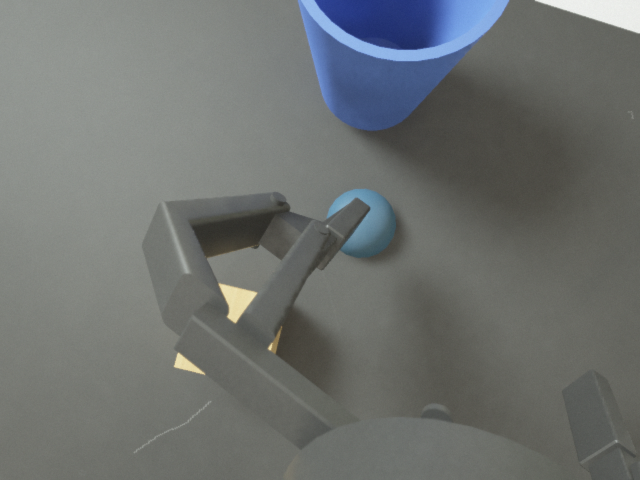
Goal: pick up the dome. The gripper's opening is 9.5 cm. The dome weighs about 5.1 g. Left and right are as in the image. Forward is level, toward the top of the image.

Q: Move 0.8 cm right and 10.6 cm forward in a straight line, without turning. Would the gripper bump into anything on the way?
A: Yes
